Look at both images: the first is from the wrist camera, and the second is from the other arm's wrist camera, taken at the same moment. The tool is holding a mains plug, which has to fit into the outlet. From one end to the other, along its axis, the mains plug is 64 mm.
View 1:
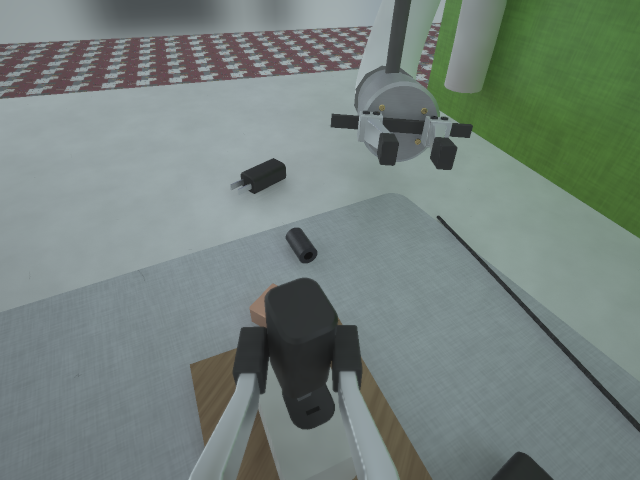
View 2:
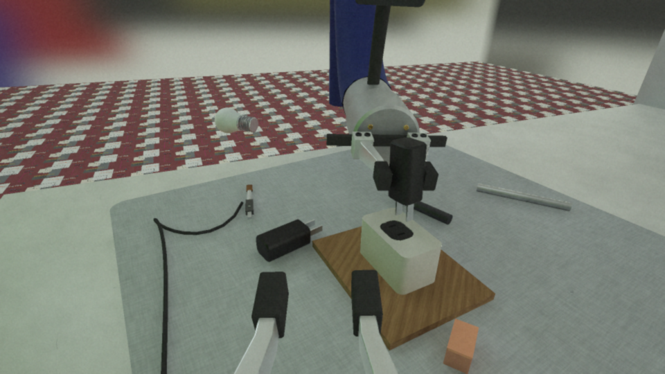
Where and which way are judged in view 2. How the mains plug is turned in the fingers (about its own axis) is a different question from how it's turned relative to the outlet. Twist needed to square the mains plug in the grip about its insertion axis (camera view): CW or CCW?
CW
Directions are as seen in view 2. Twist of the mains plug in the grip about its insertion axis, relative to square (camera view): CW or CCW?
CCW
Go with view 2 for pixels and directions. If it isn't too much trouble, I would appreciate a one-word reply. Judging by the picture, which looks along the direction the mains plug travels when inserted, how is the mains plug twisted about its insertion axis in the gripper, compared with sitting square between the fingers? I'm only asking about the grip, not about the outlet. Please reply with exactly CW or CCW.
CCW
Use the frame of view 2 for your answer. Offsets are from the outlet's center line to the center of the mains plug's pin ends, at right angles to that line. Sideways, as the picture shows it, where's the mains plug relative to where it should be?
Too far right
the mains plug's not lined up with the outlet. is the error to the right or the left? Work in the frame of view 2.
to the right
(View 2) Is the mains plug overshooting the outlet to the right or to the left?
right
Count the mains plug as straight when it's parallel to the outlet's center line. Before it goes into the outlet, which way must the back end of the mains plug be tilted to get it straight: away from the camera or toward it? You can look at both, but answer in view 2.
The back end must be tilted 4° toward the camera.
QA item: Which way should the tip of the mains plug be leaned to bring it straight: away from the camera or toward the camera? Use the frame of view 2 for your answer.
The tip should be leaned 4° away from the camera.
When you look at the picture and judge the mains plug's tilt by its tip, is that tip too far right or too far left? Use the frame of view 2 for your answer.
The tip is too far right.
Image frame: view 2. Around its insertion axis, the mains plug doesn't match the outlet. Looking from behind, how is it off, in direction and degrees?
Counter-clockwise by 4°
